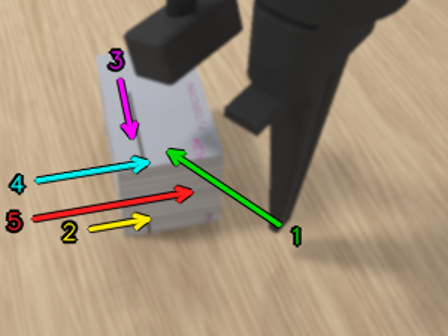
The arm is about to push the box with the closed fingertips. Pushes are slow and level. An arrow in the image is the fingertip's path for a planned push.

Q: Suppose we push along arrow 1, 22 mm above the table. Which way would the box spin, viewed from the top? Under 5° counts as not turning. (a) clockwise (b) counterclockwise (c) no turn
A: a
